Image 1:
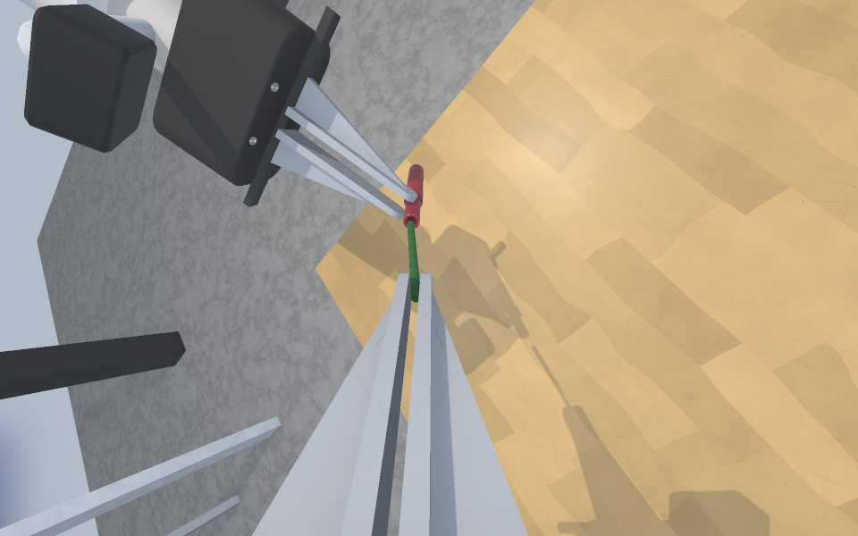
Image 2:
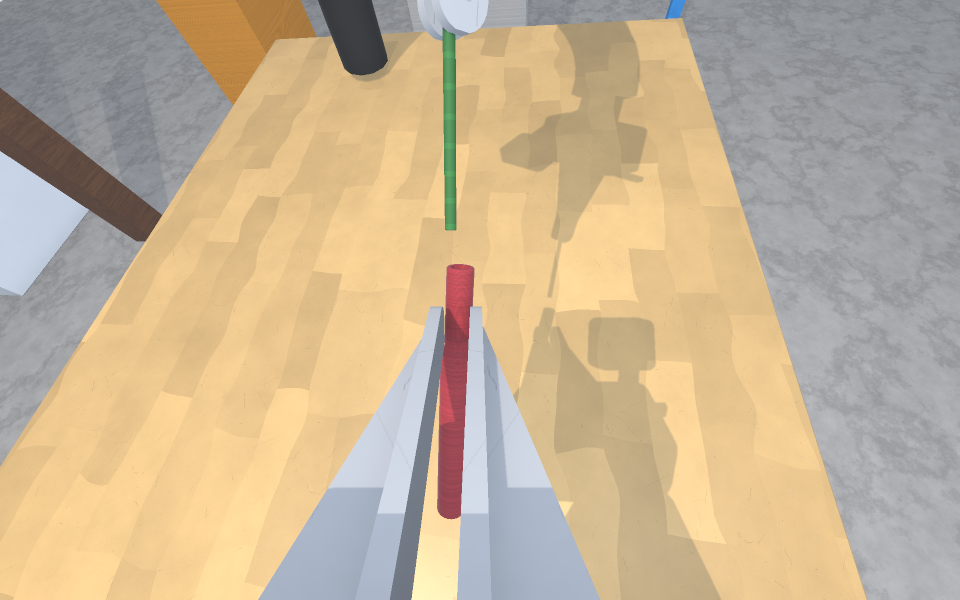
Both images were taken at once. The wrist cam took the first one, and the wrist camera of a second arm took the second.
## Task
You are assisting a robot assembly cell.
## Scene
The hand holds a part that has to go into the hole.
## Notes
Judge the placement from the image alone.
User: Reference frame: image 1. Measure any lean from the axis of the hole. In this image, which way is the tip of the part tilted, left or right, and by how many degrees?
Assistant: Left, 4 degrees
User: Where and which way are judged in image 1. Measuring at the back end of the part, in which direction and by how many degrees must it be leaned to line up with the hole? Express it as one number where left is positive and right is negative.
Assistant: +4°
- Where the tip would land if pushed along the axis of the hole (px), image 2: x=449, y=268
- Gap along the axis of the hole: 14 mm
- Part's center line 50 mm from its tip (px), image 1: x=414, y=269
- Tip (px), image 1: x=410, y=224
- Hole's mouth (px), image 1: x=411, y=221
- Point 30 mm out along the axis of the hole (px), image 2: x=463, y=181
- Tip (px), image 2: x=450, y=229
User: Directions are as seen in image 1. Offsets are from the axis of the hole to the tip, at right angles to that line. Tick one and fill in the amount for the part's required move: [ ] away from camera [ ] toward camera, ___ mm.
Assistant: Away from camera, 5 mm
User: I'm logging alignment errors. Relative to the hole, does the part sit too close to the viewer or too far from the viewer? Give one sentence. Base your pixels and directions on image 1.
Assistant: It sits too close to the viewer.
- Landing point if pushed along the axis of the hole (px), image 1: x=411, y=215
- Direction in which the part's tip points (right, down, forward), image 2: [-0.01, 0.96, 0.27]
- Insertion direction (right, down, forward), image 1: [-0.01, -0.52, 0.85]
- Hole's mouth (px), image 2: x=460, y=267
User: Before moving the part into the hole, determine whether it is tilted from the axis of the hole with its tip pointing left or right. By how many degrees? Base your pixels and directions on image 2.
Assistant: Right, 2°
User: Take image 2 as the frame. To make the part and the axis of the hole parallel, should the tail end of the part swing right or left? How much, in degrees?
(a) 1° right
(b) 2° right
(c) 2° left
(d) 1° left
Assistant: b
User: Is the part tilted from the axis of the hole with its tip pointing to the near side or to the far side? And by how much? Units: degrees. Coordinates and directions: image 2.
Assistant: Near side, 4°
